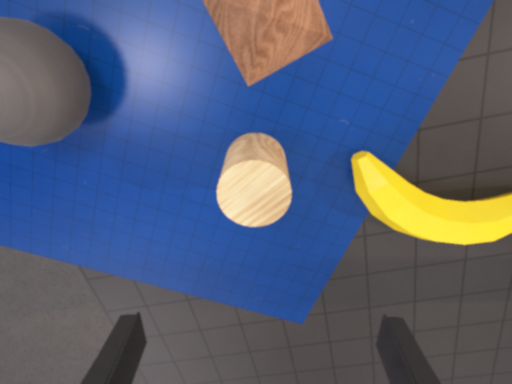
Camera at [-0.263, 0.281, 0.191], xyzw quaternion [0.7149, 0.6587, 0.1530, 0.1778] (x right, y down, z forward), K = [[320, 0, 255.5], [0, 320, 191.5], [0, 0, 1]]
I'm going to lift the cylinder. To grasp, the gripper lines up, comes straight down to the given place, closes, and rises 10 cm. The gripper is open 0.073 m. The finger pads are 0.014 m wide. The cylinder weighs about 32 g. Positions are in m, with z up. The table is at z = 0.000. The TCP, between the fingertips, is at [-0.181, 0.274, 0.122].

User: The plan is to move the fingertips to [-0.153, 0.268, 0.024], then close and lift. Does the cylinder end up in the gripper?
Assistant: No.

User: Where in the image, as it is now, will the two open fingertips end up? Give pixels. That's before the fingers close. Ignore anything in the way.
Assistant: [195, 227] and [312, 227]

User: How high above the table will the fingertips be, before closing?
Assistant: 0.024 m
